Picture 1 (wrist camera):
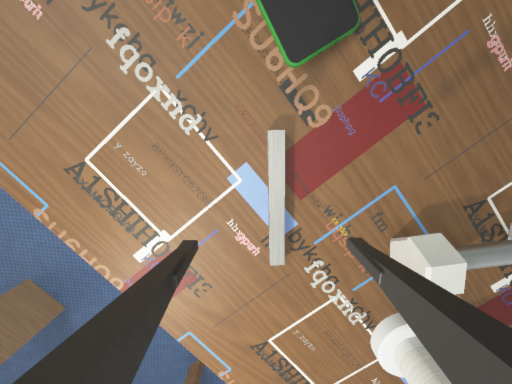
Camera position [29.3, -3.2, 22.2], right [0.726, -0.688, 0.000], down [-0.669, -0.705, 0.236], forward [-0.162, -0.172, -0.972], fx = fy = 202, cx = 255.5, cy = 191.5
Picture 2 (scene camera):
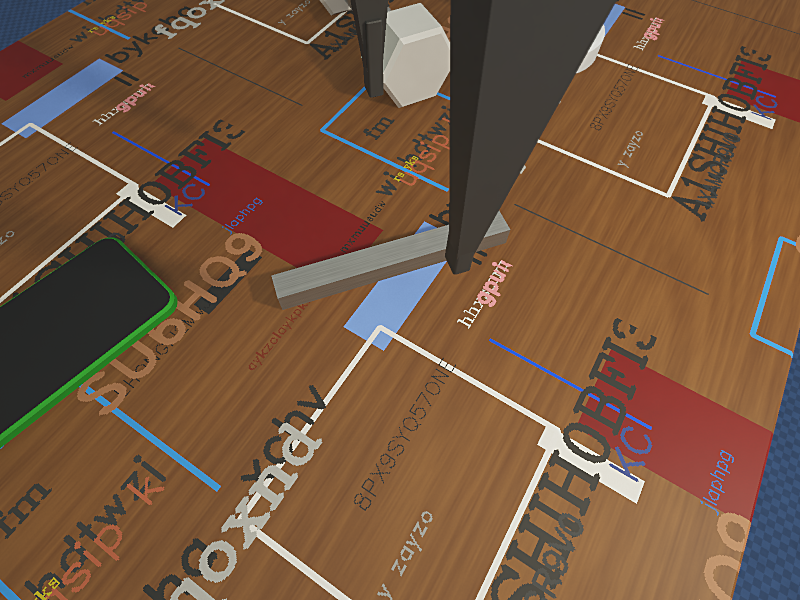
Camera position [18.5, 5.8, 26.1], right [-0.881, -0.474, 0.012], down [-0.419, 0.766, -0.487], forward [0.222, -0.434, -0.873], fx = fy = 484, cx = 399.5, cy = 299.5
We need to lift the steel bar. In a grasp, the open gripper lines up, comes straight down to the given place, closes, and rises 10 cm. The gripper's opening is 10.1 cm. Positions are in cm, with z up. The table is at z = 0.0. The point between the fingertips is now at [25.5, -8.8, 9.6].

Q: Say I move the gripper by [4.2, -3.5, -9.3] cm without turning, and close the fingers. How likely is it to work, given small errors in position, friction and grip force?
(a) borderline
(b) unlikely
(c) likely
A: a
